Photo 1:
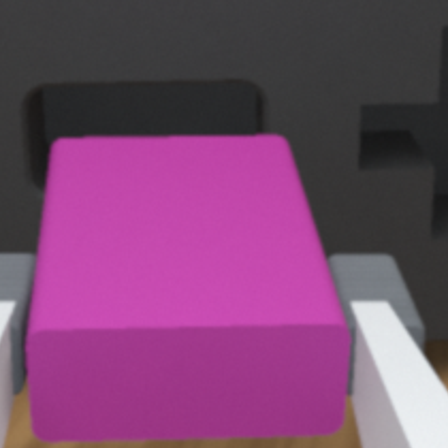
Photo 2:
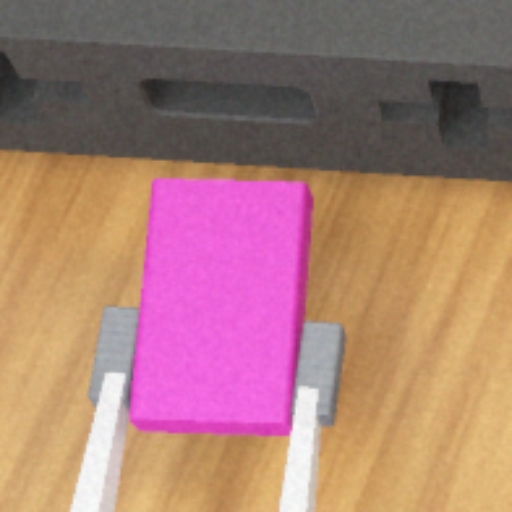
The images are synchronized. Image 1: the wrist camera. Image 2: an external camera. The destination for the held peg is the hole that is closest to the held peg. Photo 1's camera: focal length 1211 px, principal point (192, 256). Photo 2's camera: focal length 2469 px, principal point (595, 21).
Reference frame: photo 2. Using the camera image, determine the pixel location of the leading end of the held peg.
(233, 189)
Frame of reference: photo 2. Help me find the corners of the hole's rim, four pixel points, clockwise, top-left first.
(137, 79), (306, 89), (318, 123), (153, 113)
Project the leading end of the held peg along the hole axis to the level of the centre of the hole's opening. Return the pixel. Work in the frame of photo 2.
(247, 103)
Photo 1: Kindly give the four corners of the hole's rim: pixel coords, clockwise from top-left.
(23, 88), (264, 83), (264, 193), (31, 198)
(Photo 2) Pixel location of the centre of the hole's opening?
(228, 101)
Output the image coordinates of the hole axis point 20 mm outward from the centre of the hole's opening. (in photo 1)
(142, 173)
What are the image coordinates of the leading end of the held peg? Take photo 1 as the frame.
(170, 182)
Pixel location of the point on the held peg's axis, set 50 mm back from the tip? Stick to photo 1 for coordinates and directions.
(184, 333)
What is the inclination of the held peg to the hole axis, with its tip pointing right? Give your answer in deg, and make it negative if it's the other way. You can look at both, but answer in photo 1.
-3
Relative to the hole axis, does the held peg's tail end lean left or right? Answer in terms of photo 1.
right
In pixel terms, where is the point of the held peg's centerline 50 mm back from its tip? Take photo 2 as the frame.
(217, 378)
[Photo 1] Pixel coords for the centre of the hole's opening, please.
(146, 141)
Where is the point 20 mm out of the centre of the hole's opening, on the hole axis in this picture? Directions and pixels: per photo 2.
(217, 171)
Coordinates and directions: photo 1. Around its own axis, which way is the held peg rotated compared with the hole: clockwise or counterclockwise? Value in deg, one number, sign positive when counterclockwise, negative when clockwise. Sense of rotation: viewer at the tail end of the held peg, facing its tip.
-1
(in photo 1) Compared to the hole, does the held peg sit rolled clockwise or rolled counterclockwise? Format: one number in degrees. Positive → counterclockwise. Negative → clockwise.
-1
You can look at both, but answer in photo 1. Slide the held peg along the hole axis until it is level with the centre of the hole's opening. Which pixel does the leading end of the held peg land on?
(171, 143)
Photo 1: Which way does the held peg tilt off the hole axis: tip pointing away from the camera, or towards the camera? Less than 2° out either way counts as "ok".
towards
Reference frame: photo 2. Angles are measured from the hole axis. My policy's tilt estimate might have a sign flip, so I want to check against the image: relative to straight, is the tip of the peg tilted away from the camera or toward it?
The tip is tilted toward the camera.
